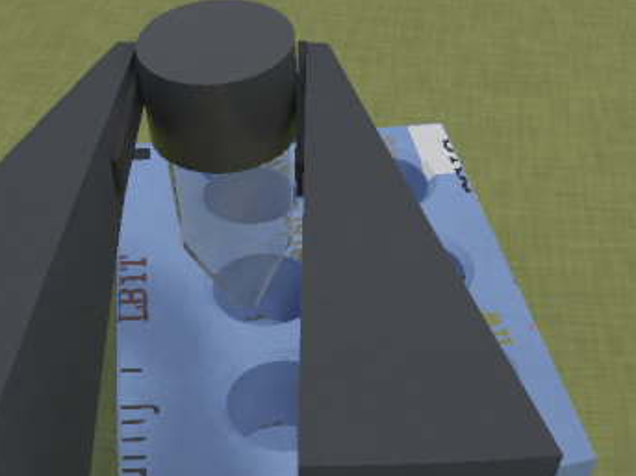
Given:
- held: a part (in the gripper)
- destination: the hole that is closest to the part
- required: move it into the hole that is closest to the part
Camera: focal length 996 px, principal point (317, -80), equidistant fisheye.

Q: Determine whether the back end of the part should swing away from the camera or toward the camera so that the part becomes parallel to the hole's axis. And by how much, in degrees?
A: 2 degrees away

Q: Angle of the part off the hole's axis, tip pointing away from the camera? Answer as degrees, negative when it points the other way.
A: 2

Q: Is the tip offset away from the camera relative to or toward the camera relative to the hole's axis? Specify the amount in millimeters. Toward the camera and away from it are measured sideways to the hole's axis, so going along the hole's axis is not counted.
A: 0.5 mm away

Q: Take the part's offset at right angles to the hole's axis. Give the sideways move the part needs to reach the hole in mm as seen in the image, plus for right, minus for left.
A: +5.3 mm

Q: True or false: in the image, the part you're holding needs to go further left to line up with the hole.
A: False
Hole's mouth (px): (285, 397)
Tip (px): (246, 298)
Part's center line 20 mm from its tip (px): (232, 187)
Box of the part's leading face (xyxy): [232, 288, 259, 308]
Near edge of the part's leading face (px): (246, 308)
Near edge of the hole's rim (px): (287, 443)
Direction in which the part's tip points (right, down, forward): [0.04, 0.90, 0.43]
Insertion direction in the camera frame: [-0.02, 0.92, 0.39]
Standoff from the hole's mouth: 20.7 mm
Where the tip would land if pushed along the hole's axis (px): (249, 395)
